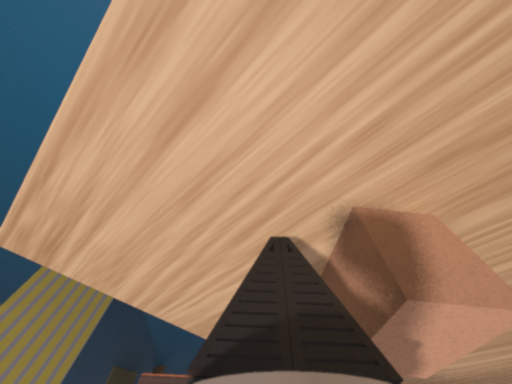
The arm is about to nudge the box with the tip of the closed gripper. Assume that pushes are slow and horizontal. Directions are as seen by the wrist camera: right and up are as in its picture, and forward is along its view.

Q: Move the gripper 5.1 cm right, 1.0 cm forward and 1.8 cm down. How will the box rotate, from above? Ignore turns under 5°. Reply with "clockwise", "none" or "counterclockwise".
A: none
